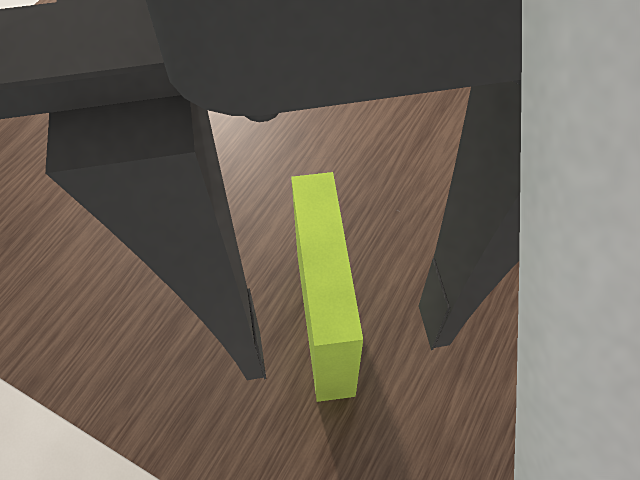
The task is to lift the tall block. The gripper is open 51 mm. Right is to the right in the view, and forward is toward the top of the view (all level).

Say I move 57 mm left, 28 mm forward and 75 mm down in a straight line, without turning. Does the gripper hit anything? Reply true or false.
true
